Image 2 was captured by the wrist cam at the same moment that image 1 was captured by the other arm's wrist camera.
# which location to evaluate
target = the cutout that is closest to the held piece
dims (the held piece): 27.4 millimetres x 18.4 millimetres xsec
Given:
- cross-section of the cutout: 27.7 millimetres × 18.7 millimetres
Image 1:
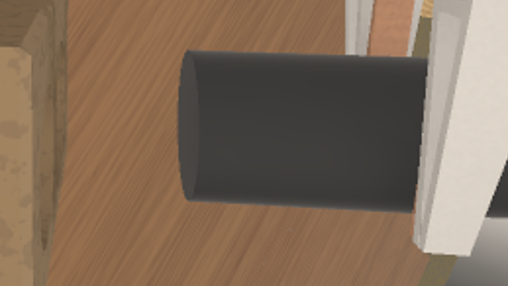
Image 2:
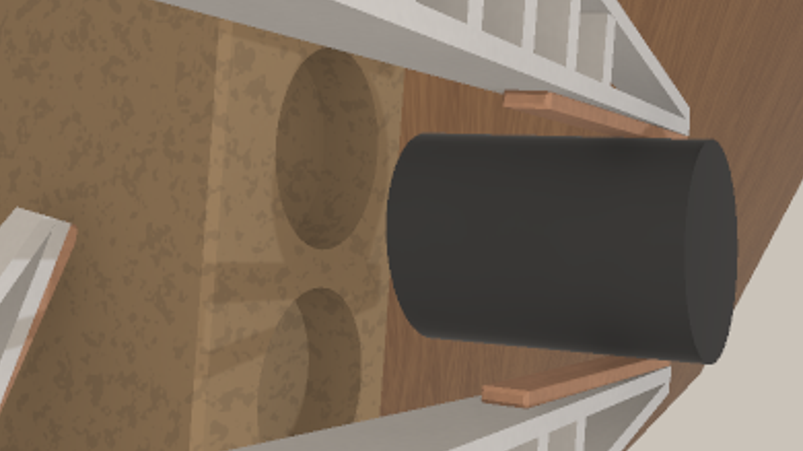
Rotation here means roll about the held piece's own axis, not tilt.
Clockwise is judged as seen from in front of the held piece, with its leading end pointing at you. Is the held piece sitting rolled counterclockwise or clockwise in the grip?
clockwise
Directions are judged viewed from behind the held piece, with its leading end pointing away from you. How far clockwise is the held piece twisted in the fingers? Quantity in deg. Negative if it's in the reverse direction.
-13.9
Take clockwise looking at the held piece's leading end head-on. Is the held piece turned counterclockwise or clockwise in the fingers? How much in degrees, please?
13.9° clockwise
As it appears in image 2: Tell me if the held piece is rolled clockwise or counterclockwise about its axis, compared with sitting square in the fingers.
counterclockwise
